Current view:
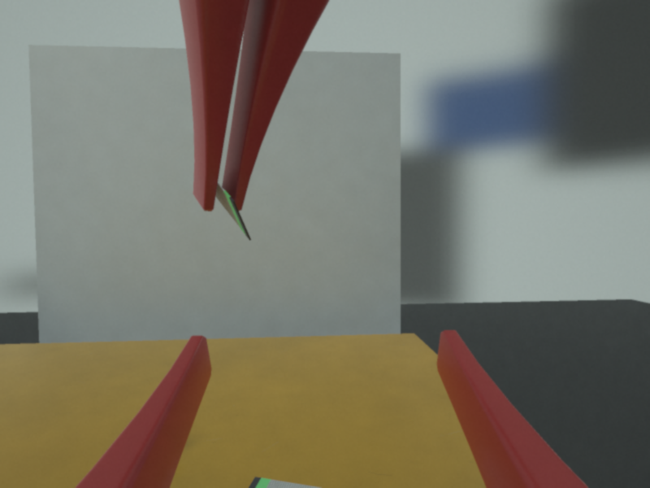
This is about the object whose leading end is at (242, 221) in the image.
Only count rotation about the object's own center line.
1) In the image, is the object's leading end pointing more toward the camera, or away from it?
toward
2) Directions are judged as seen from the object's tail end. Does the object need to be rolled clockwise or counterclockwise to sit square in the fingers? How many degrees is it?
counterclockwise, 31.0°
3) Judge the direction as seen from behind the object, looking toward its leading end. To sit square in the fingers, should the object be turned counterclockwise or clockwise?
counterclockwise
